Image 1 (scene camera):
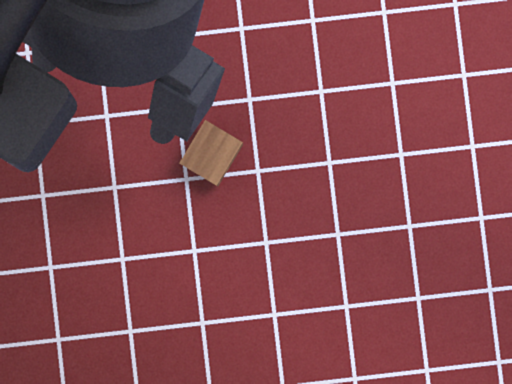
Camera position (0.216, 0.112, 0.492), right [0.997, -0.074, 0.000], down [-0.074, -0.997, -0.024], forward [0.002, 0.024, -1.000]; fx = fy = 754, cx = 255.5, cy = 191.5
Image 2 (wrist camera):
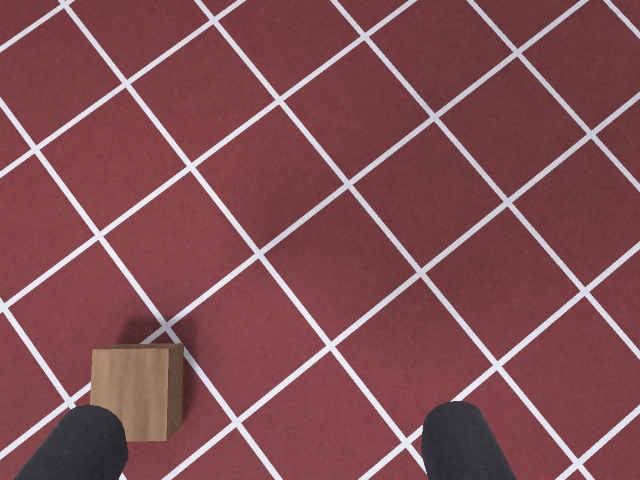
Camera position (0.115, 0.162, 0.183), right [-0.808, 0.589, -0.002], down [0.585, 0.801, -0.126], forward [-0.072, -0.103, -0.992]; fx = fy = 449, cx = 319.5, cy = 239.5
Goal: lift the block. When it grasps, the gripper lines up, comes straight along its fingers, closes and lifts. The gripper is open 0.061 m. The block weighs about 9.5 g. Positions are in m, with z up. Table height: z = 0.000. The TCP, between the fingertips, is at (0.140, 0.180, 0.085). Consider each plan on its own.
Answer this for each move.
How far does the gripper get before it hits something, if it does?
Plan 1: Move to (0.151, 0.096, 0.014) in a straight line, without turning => All the way
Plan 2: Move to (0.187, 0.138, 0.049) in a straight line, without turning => All the way
